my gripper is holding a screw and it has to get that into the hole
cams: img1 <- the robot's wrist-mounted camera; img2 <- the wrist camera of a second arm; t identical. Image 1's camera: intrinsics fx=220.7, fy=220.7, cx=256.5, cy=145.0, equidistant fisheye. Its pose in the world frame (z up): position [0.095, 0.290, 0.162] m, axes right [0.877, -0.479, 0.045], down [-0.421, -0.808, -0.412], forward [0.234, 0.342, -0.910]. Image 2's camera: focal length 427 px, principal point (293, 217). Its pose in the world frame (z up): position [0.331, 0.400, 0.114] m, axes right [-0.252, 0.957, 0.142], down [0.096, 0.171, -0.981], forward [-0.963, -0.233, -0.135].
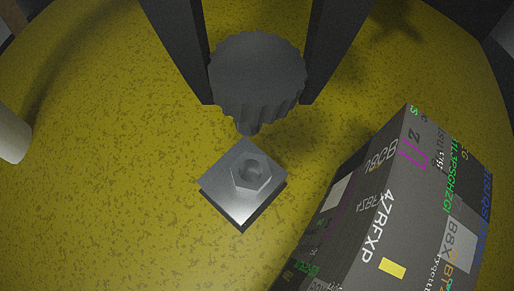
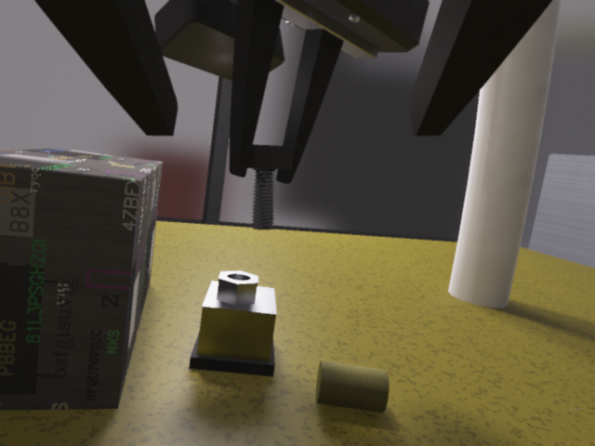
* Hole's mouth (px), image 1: (250, 170)
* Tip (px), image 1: (248, 125)
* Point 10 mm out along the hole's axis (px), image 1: (251, 164)
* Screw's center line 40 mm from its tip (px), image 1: (257, 69)
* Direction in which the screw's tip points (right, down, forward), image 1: [-0.11, 0.32, 0.94]
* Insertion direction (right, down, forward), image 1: [-0.05, 0.41, 0.91]
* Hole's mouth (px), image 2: (238, 277)
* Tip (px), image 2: (262, 228)
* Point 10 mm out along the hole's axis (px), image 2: (241, 259)
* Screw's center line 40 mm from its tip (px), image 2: (264, 151)
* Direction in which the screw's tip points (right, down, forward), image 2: [-0.03, 0.99, 0.12]
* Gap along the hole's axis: 2.99 cm
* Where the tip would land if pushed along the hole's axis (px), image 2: (255, 283)
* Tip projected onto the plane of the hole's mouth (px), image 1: (247, 150)
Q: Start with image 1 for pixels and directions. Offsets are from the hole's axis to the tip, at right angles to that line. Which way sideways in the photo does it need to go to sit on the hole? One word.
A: right
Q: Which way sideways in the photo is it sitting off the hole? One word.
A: left
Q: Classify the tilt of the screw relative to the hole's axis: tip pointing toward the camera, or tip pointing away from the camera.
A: Away
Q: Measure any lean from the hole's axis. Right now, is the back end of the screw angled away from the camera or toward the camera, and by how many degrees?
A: Toward the camera, 5 degrees
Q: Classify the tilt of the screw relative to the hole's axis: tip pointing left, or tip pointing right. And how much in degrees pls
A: Left, 4°
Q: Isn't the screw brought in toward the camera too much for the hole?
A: No
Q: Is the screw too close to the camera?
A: No.
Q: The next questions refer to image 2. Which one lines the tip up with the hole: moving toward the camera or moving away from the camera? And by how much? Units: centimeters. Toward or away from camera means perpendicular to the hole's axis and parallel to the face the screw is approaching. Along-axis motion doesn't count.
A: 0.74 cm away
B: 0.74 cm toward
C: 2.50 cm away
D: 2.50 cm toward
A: A
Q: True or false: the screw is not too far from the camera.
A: True
